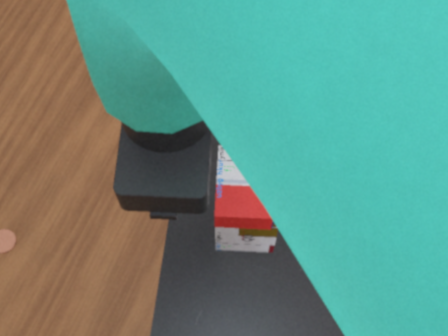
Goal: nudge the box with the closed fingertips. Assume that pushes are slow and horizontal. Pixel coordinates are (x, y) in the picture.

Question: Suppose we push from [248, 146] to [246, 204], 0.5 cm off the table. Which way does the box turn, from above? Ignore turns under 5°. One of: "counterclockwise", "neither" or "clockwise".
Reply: neither

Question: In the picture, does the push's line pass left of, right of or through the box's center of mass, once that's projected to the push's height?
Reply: Through it
